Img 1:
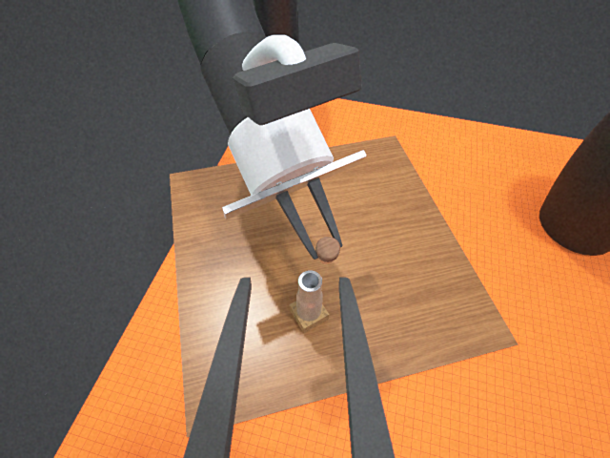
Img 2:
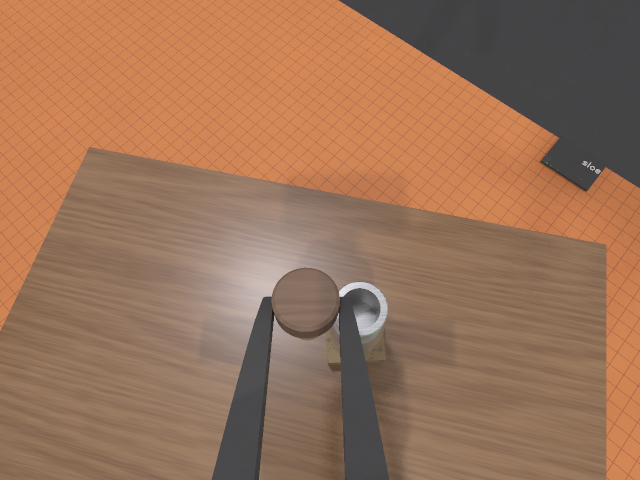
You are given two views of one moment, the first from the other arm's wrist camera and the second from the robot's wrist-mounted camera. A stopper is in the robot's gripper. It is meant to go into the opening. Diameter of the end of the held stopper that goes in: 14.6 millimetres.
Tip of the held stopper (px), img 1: (325, 257)
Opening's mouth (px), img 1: (310, 280)
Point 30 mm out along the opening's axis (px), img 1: (311, 263)
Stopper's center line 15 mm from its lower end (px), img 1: (327, 251)
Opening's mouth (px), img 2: (360, 308)
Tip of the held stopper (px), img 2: (307, 322)
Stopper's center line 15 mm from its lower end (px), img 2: (306, 307)
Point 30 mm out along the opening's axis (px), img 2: (364, 289)
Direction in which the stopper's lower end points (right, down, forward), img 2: [0.00, 0.50, 0.87]
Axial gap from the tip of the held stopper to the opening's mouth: 13 mm
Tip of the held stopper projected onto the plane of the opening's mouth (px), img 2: (310, 328)
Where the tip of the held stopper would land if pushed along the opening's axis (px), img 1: (324, 265)

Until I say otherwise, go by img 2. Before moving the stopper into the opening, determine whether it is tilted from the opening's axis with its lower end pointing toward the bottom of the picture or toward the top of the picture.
Down

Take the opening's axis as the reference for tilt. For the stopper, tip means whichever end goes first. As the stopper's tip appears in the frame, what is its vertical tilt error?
Tip tilted down

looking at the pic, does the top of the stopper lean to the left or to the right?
right

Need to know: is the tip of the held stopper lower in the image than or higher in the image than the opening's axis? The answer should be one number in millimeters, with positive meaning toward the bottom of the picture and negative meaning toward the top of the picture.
8

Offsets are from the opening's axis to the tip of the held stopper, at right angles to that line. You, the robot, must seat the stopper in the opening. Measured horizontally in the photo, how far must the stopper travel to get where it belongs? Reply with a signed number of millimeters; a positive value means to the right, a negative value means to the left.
+19 mm

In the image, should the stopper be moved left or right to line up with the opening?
Right

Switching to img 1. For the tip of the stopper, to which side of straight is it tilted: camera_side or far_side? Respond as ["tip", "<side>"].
["tip", "far_side"]

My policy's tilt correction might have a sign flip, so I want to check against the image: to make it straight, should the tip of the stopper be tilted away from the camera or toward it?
The tip should be tilted toward the camera.

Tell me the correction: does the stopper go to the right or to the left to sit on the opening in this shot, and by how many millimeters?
To the left, 12 millimeters
